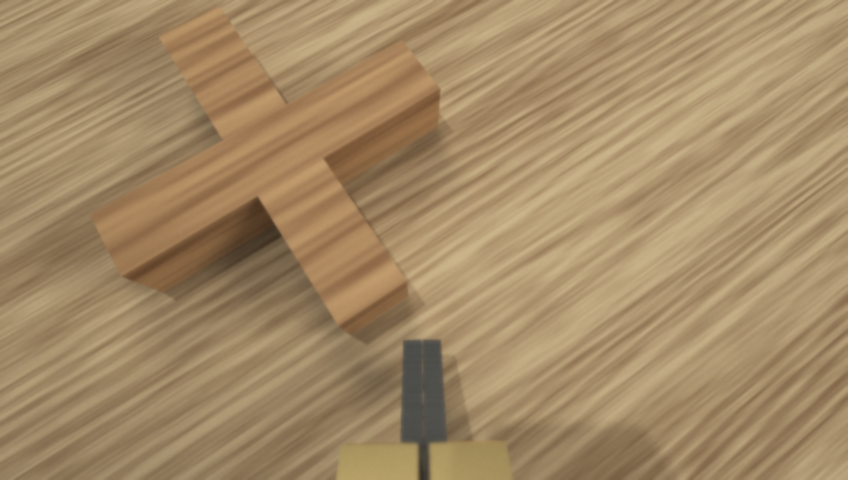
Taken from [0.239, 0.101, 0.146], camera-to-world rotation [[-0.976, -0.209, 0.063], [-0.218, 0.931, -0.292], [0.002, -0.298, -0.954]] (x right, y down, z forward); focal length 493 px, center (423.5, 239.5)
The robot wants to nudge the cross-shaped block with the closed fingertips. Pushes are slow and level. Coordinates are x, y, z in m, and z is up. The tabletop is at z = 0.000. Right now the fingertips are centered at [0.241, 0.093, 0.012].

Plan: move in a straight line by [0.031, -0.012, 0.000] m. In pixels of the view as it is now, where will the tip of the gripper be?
[321, 294]

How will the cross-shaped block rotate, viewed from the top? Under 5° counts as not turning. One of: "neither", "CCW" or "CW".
CW

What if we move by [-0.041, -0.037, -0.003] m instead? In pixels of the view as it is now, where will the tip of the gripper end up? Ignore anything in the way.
[591, 266]

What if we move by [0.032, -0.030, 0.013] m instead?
[328, 218]

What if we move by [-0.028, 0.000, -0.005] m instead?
[524, 388]

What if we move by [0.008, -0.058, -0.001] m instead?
[439, 166]

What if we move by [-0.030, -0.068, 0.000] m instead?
[569, 160]

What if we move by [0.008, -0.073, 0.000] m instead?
[448, 120]
